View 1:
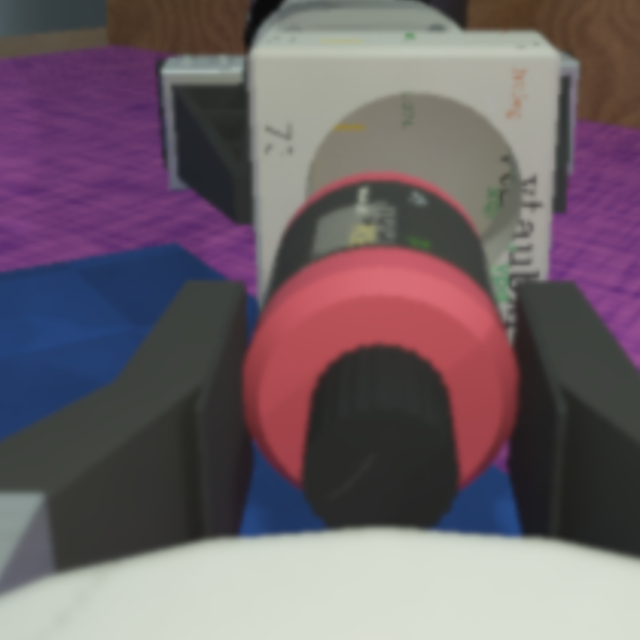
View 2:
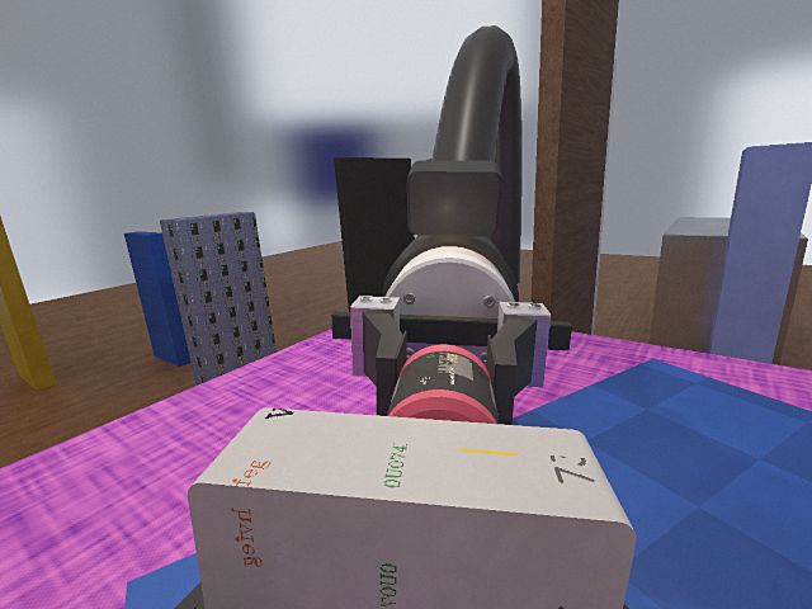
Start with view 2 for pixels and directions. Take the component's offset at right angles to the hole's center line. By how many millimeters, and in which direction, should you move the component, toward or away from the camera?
0.7 mm toward the camera

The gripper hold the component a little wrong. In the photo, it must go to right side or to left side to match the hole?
Left side

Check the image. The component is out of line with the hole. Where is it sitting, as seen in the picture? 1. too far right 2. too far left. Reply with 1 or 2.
1

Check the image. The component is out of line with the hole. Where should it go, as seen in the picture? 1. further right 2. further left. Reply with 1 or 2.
2
